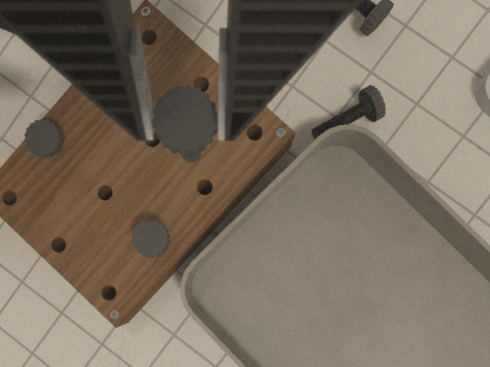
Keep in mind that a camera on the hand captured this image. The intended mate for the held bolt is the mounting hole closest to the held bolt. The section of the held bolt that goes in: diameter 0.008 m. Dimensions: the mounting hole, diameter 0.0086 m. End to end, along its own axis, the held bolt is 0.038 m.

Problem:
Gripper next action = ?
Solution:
Swing the held bolt's back end 5° left, pivoting on its leading end. Shift the held bolt 2.3 mm left and 1.0 mm up in the image. Then slide it straight in.
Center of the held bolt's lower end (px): [191, 152]
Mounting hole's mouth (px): [204, 187]
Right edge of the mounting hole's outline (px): [212, 187]
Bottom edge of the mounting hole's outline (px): [204, 195]
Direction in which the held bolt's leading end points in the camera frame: [0.00, -0.03, 1.00]
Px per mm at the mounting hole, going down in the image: 1.8
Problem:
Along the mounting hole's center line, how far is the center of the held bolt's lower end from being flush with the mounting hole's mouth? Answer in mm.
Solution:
Hard to tell from nearly end-on: about 61 to 86 mm. A side view would settle it.
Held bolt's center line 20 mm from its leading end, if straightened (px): [183, 135]
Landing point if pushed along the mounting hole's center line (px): [209, 189]
